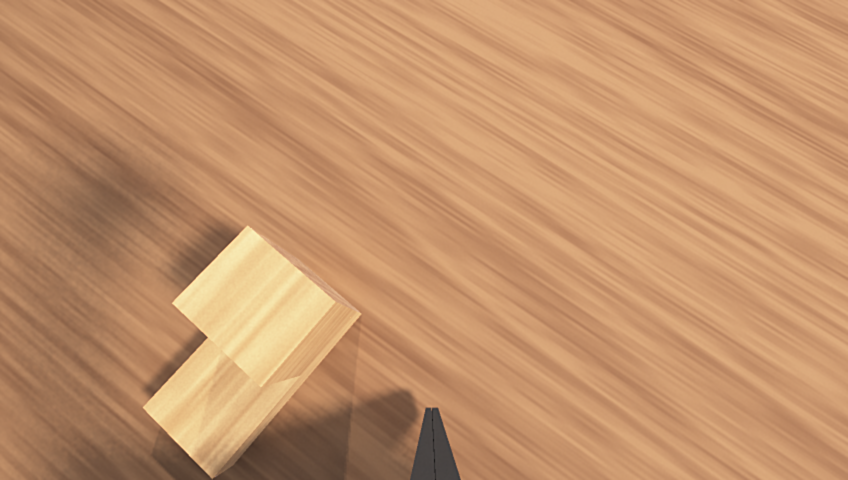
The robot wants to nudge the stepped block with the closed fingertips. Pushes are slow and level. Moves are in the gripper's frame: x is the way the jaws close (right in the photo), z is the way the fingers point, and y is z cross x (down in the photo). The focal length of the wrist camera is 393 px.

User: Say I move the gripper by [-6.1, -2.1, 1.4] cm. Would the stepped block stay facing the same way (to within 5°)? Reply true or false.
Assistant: false
